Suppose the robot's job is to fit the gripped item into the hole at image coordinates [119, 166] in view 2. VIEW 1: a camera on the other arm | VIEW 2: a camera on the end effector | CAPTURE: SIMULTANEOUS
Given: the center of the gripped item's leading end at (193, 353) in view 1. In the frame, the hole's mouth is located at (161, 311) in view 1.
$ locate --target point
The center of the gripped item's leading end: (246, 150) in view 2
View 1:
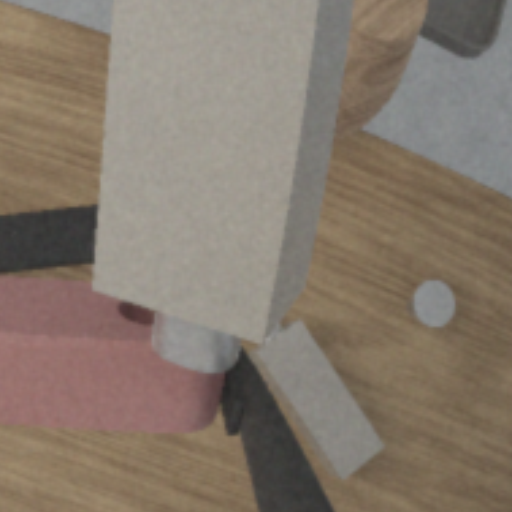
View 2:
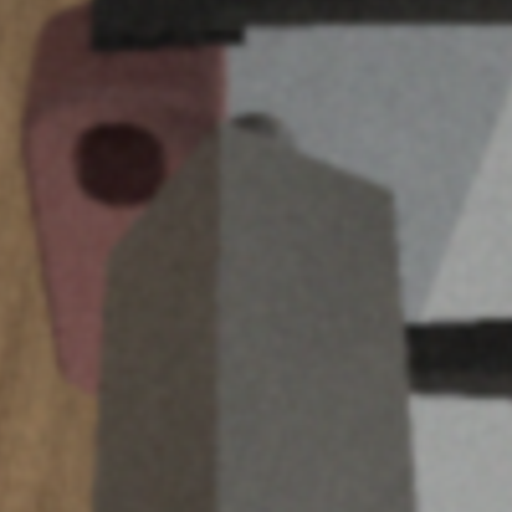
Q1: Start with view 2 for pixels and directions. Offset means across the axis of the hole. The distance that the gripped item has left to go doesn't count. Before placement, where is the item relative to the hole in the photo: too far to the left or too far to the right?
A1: It's too far to the right.

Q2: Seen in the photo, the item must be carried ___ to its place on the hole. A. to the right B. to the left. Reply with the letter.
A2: B
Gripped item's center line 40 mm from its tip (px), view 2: (247, 449)

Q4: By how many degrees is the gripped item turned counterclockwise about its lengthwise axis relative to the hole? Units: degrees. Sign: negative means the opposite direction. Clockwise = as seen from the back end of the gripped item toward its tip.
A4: -30.7

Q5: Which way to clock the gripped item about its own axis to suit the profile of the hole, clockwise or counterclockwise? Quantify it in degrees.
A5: Counterclockwise, 30.7°
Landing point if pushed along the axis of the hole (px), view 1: (193, 356)
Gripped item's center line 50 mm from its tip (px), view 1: (238, 12)
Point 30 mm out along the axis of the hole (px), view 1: (182, 134)
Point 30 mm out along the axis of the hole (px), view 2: (98, 377)
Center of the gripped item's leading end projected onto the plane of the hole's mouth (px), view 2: (246, 146)
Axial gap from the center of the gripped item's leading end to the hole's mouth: 0.6 mm

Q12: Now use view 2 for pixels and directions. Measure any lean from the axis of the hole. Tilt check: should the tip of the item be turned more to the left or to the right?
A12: right

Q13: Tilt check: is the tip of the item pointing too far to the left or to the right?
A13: left

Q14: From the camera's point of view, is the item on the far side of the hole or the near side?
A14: The near side

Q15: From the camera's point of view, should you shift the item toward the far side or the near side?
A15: The far side
